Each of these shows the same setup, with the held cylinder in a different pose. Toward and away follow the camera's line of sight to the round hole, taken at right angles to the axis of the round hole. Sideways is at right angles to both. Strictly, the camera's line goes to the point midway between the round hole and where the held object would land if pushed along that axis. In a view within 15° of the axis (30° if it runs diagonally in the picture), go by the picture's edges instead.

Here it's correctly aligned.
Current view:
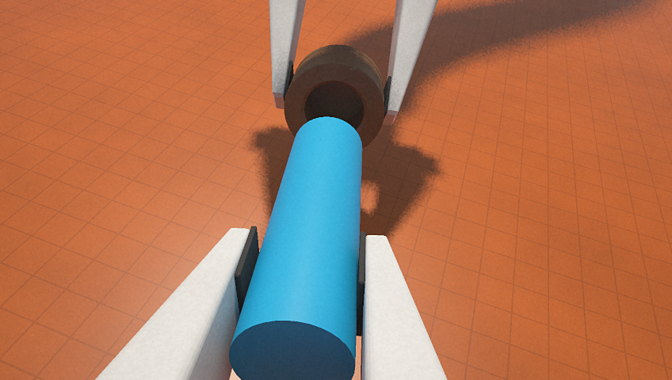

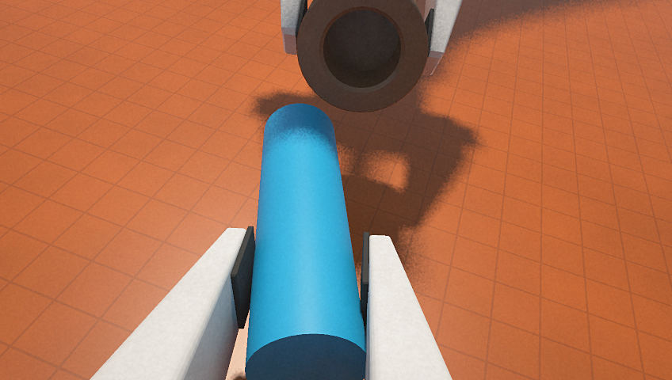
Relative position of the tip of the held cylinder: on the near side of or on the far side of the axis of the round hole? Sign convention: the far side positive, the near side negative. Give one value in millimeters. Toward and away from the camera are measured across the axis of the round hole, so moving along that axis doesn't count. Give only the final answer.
28.5
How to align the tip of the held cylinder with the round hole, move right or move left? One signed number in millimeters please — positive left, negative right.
-13.1

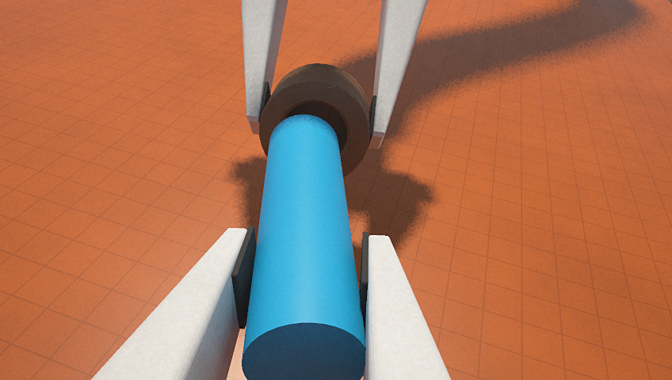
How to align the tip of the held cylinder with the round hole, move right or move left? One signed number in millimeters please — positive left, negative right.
-2.3

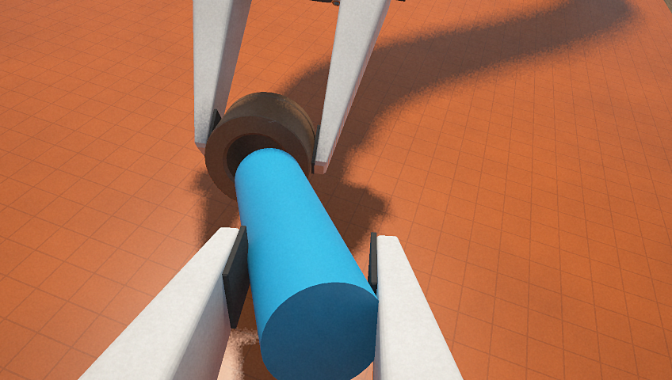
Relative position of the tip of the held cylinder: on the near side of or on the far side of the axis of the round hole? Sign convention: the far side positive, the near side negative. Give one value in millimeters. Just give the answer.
-4.4
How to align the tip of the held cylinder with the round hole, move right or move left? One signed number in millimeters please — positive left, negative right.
5.8

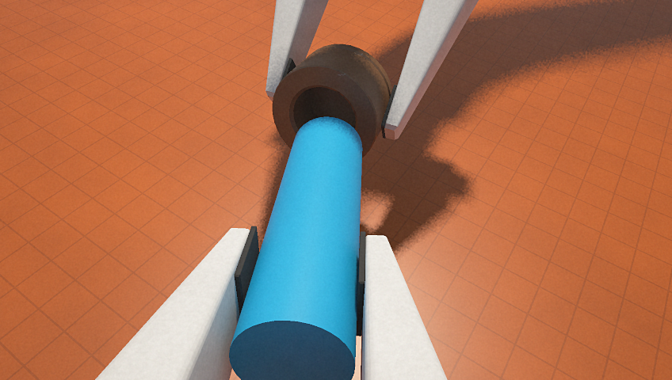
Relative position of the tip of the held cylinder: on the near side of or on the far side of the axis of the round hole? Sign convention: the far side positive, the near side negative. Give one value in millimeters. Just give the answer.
0.3
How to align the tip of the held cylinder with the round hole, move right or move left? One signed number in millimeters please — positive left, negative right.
6.8

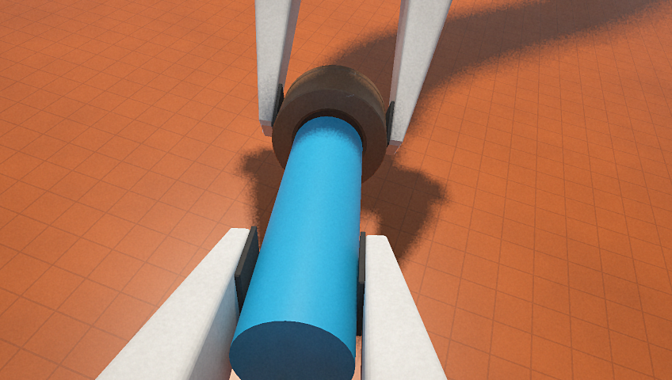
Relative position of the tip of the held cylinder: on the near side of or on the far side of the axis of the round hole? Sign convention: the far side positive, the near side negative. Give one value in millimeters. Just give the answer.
0.0
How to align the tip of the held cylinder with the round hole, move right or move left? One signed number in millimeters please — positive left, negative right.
-0.1
